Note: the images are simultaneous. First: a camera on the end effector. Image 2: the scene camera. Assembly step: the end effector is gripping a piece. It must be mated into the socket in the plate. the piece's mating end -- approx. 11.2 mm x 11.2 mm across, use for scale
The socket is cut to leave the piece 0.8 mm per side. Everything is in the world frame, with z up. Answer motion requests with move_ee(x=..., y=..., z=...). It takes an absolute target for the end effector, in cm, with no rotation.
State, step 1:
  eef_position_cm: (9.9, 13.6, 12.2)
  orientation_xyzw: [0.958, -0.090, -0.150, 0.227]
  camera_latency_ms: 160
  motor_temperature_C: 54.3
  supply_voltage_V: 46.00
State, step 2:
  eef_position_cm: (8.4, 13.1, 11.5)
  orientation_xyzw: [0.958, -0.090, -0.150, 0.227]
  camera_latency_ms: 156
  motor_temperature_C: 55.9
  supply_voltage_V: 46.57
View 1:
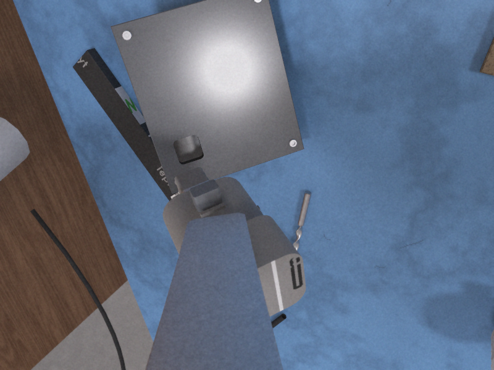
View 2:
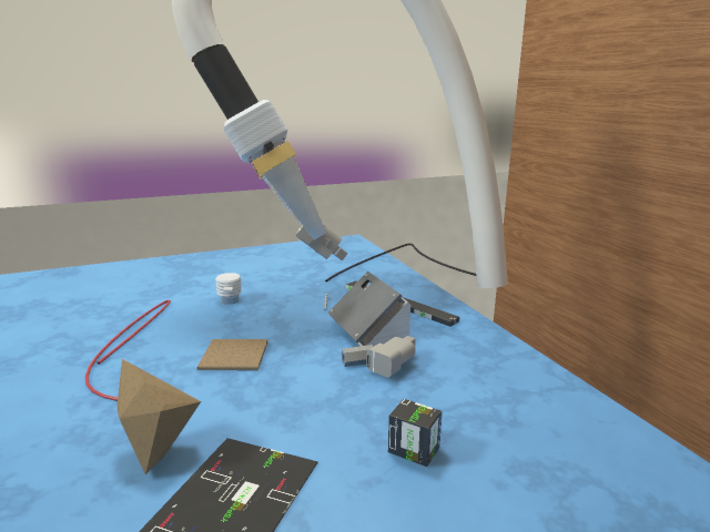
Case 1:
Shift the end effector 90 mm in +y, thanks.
move_ee(x=8.4, y=22.1, z=11.5)
